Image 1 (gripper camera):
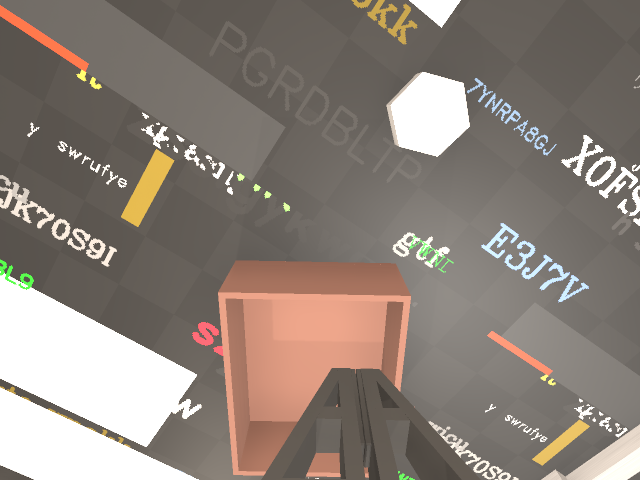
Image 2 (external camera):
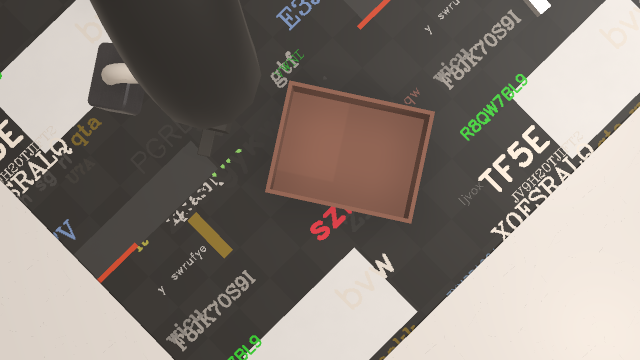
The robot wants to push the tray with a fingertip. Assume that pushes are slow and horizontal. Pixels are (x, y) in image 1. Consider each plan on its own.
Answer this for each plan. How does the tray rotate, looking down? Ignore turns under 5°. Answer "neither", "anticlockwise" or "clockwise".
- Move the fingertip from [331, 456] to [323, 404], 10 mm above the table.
neither
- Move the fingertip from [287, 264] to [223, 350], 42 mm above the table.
anticlockwise
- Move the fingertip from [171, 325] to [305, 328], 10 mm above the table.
clockwise
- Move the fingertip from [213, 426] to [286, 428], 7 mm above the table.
anticlockwise
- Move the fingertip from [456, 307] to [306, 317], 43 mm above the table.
anticlockwise
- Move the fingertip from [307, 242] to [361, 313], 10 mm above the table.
clockwise
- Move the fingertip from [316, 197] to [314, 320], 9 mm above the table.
neither
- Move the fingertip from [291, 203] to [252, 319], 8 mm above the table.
anticlockwise
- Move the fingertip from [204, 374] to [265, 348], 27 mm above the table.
clockwise
